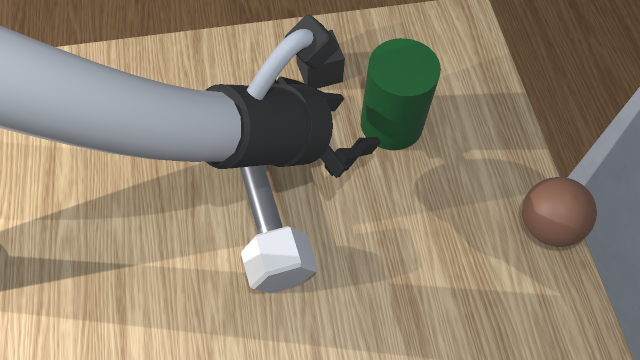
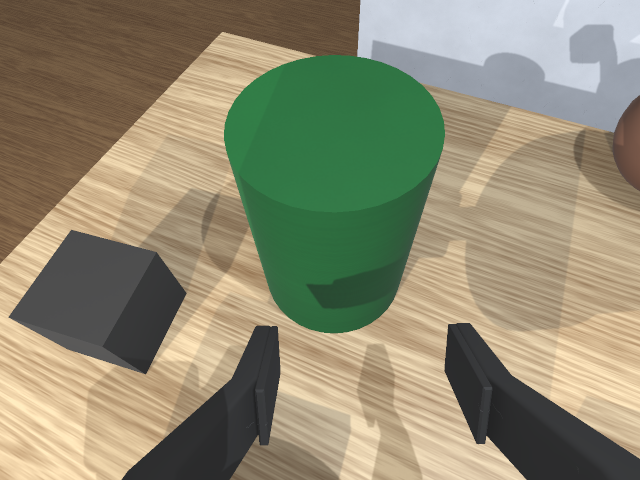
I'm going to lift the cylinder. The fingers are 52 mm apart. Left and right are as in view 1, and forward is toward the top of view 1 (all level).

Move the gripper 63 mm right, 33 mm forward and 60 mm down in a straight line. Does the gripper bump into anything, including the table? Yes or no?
Yes
